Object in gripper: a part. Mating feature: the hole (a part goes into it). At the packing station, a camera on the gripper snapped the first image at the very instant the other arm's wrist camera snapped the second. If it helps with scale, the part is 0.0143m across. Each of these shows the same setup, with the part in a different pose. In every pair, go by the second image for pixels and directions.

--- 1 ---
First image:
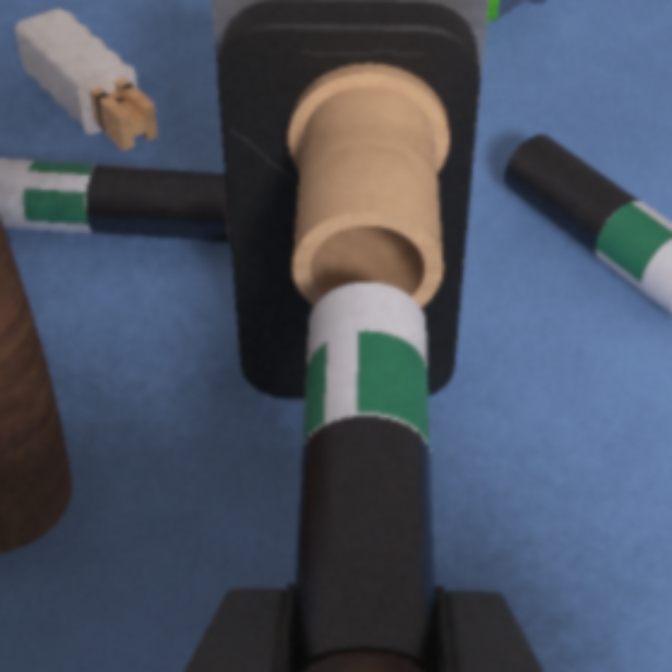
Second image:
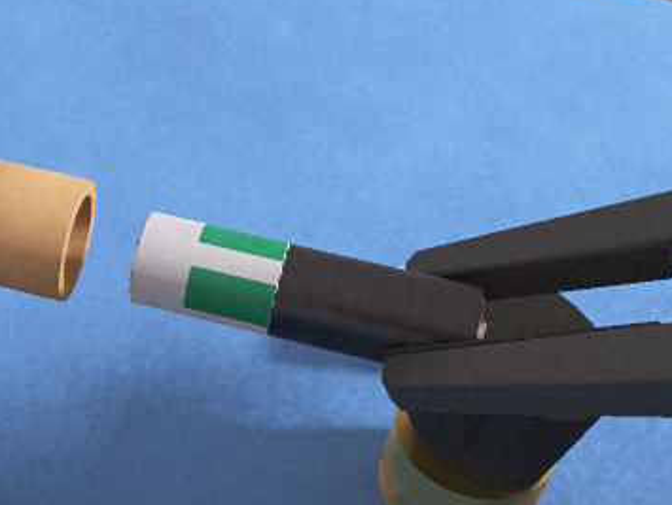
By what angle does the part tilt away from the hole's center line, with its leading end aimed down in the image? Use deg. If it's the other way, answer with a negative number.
0
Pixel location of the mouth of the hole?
(77, 241)
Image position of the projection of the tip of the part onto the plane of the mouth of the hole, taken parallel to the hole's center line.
(77, 241)

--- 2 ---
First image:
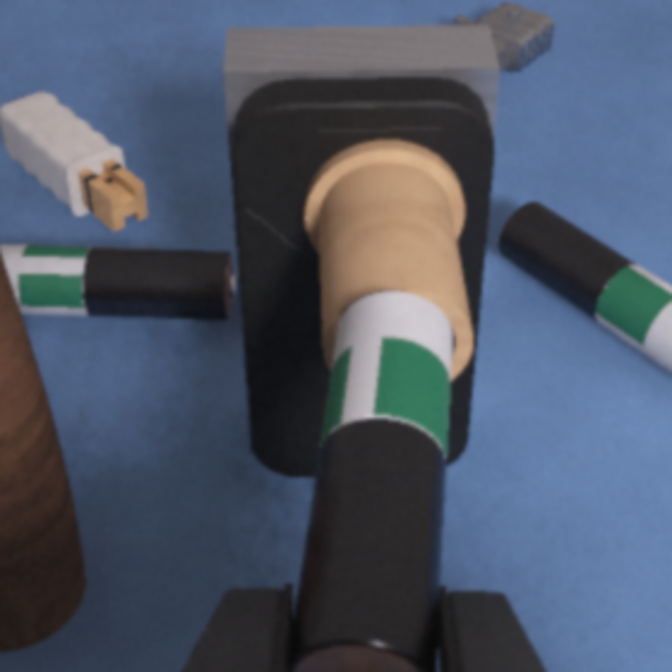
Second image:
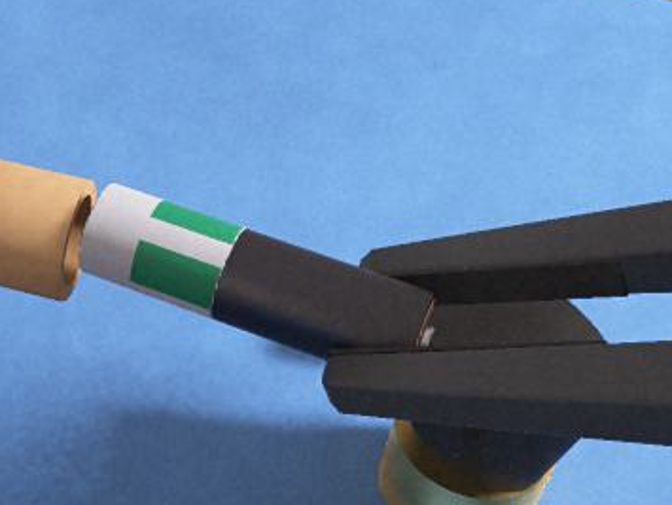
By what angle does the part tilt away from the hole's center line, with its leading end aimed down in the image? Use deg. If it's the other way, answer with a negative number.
-6
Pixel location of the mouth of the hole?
(77, 241)
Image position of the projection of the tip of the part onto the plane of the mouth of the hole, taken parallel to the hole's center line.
(77, 222)

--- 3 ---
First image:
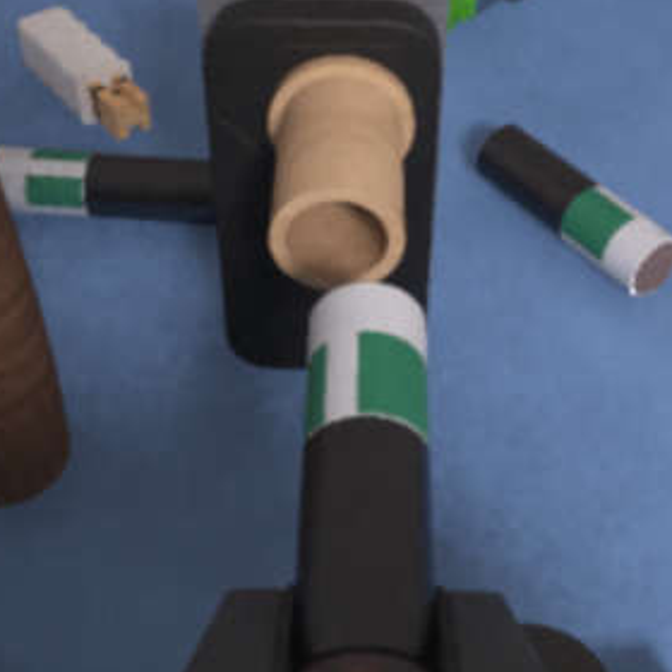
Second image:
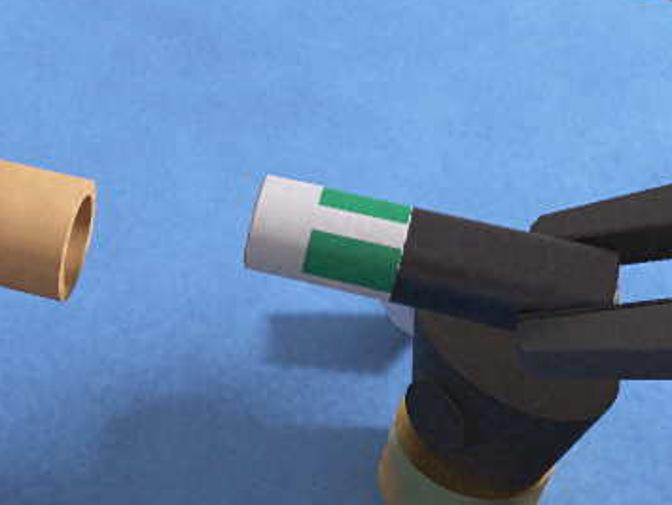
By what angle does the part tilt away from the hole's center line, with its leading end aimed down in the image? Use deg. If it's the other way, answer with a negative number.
0
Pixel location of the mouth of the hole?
(77, 241)
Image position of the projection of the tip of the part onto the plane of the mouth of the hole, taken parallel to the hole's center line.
(88, 183)

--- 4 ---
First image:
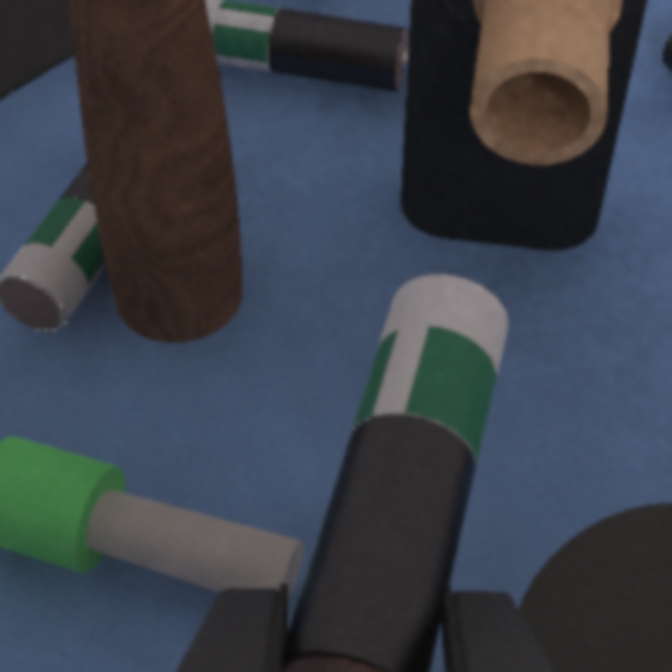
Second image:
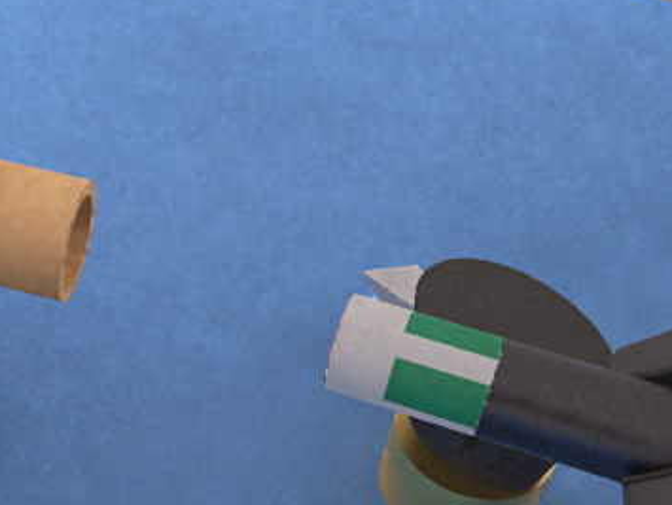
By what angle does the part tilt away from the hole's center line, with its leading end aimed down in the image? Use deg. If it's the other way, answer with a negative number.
-3
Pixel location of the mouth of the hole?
(77, 241)
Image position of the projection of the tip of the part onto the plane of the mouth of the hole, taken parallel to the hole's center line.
(61, 272)

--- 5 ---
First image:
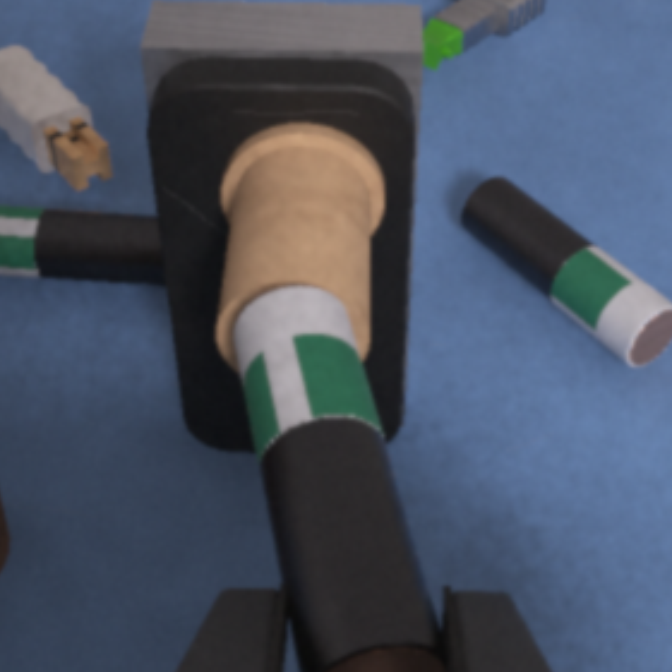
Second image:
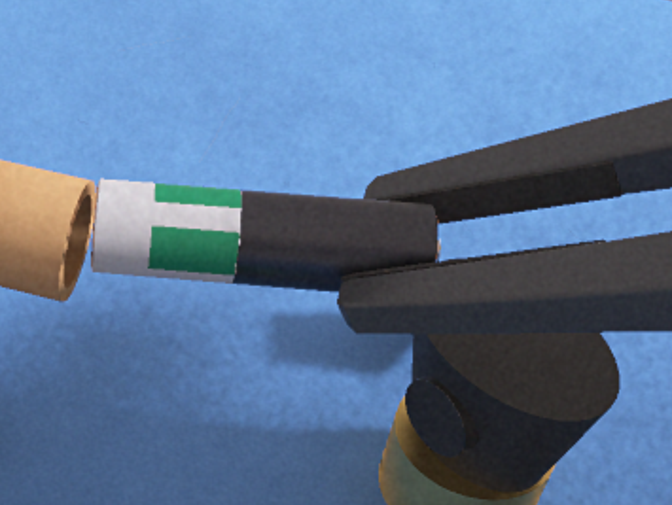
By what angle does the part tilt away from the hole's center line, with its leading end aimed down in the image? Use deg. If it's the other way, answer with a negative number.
+9
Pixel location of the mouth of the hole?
(77, 241)
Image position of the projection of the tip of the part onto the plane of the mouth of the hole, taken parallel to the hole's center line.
(78, 221)
